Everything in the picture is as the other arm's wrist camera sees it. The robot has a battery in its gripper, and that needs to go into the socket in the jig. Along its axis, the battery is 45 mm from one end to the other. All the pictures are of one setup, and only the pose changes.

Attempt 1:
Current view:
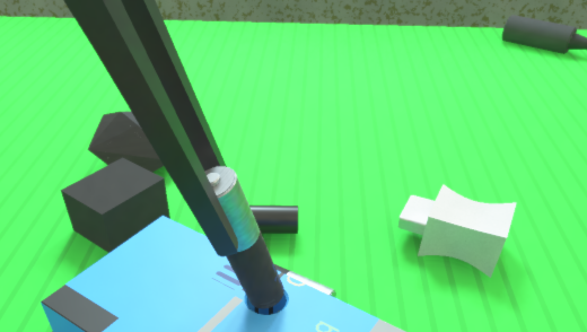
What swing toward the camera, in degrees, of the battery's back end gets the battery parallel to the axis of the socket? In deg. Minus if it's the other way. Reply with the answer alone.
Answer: -9.3
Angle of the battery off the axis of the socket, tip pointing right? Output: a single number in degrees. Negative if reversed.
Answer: 15.4
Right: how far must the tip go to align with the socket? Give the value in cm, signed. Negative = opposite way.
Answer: 0.00
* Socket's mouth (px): (266, 298)
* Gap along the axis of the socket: 0.19 cm

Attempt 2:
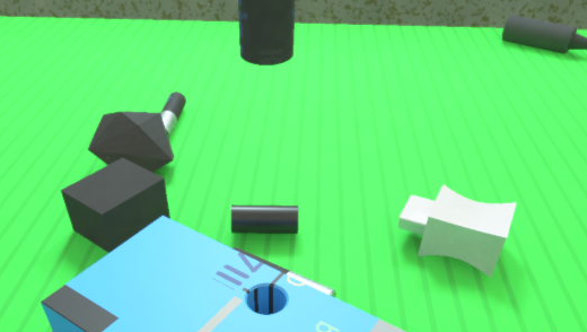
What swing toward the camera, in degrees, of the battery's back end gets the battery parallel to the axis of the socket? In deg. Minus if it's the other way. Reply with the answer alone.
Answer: 0.0
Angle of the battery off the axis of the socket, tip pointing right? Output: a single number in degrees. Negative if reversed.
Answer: 0.0
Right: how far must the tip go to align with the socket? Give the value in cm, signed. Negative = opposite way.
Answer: 0.00
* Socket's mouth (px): (266, 298)
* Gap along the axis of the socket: 6.82 cm

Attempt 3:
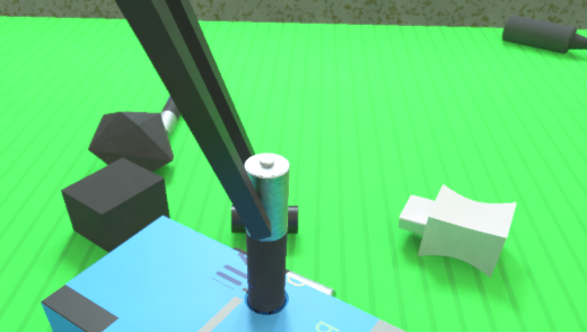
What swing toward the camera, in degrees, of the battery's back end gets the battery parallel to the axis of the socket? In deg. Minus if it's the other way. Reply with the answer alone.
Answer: 0.0
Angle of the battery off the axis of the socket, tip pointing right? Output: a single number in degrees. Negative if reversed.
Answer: -0.1
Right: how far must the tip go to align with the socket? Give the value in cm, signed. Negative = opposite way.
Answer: 0.00
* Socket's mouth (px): (266, 298)
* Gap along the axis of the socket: 0.02 cm

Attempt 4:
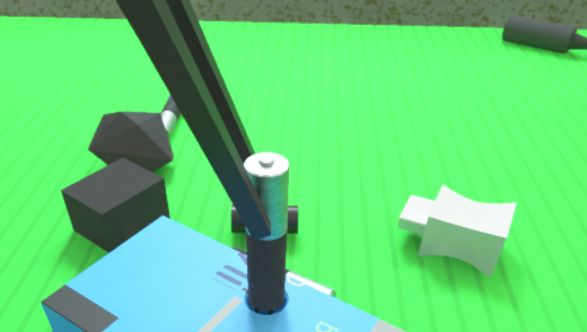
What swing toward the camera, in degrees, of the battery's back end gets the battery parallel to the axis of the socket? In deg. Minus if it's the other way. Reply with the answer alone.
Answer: 0.0
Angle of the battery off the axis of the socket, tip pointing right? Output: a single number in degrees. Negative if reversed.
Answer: 0.0
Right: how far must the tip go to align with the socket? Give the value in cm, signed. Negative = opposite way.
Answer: 0.00
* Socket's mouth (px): (266, 298)
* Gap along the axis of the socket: 0.02 cm

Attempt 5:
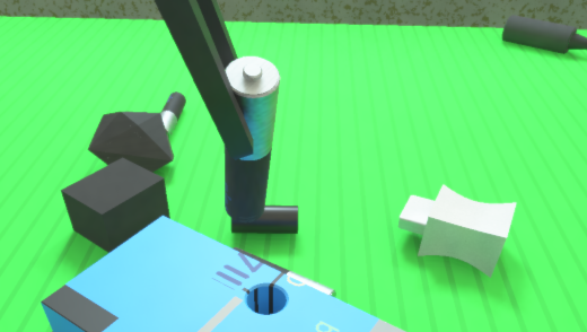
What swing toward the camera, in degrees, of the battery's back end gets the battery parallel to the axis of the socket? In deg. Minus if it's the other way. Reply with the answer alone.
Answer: -21.1
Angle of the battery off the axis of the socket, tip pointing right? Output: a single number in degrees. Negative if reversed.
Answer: -3.4
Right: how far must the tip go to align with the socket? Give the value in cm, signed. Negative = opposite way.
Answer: 0.55
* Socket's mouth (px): (266, 298)
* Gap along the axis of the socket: 2.70 cm

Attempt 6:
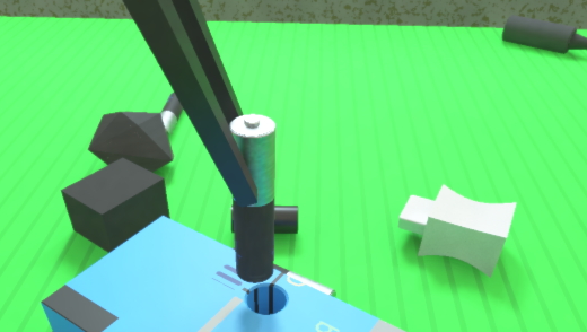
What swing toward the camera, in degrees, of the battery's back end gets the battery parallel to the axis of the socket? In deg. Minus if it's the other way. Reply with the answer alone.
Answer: 0.0
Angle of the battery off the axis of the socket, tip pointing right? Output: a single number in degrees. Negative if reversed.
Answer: 0.0
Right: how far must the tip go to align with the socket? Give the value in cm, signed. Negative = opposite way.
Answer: 0.32
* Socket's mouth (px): (266, 298)
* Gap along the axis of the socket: 0.86 cm

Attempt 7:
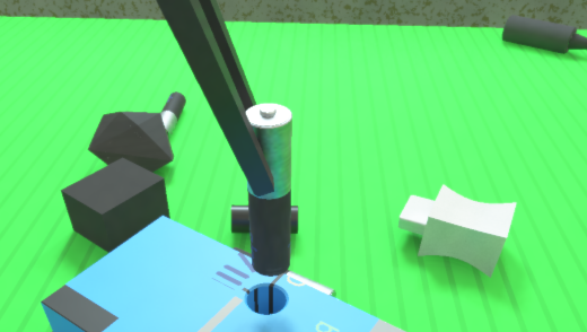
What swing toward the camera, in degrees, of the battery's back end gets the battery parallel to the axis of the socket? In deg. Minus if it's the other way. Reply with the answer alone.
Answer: -1.6
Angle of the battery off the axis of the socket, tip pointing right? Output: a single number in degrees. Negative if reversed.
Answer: 1.3
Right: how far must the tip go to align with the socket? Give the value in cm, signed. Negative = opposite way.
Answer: -0.12
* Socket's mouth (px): (266, 298)
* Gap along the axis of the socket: 1.21 cm

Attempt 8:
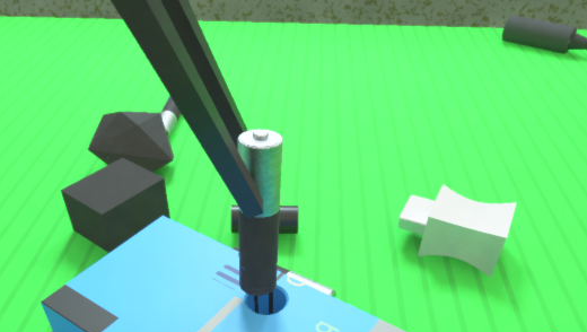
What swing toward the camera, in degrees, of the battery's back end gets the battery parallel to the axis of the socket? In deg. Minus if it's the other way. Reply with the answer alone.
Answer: 5.0
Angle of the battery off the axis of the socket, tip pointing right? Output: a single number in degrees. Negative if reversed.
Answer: -1.4
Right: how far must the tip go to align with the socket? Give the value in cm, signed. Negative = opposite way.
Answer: 0.24
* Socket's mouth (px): (266, 298)
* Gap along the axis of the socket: 0.39 cm
